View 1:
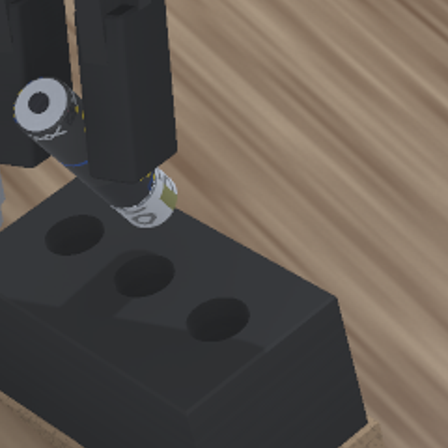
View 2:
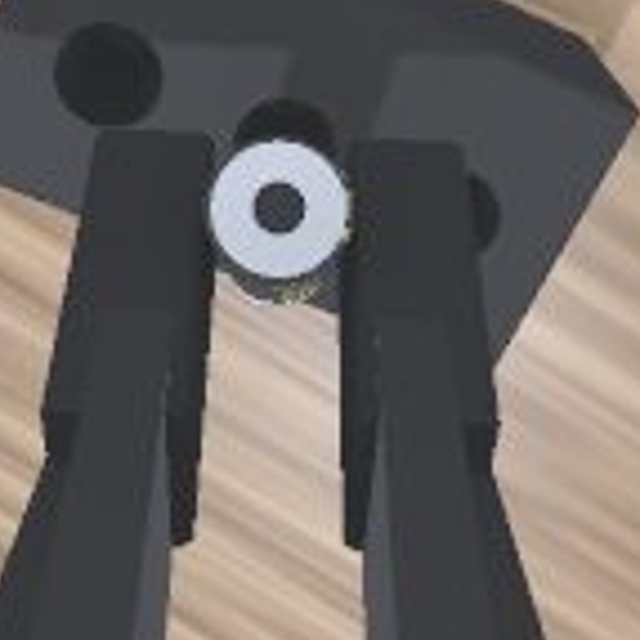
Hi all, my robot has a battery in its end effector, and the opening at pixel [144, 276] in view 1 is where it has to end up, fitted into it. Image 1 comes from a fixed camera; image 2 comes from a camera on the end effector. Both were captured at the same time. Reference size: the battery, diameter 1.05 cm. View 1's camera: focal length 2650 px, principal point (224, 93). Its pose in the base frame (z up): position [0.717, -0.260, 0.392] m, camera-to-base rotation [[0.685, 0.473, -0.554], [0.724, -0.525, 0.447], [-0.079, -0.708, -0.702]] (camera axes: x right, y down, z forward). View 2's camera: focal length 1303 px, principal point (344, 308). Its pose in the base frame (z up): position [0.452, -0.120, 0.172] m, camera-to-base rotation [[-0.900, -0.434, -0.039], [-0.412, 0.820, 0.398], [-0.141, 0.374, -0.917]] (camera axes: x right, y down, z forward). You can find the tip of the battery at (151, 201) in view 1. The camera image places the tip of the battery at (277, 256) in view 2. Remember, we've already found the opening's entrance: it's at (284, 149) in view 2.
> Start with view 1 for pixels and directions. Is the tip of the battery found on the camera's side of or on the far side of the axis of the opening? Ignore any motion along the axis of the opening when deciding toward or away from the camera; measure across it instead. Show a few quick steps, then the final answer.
View 1: tip at (151, 201), opening at (144, 276)
View 2: tip at (277, 256), opening at (284, 149)
Let g be the gap along the axis, d the offset away from view 1's camera, and s the offset to the right in view 1
s ≈ 5.1 mm
In view 1 it looks 12.3 mm out along the axis: 0.78 g + 0.63 d = 12.3
In view 2 it looks -0.5 mm across the axis (right is positive): 0.61 d - 0.79 s = -0.5
Solving: g = 11.1 mm, d = 5.8 mm
Answer: far side

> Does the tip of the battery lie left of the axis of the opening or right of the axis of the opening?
right

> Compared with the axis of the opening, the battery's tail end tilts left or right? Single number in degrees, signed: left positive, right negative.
17

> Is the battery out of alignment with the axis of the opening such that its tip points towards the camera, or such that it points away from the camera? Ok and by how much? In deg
23° away
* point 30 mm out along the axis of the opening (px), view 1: (104, 146)
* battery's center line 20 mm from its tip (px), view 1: (103, 159)
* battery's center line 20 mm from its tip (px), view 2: (278, 239)
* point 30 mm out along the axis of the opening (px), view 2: (282, 266)
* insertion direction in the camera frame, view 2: [-0.03, -0.45, 0.89]
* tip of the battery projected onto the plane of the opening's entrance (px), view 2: (278, 214)
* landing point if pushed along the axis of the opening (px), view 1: (165, 248)
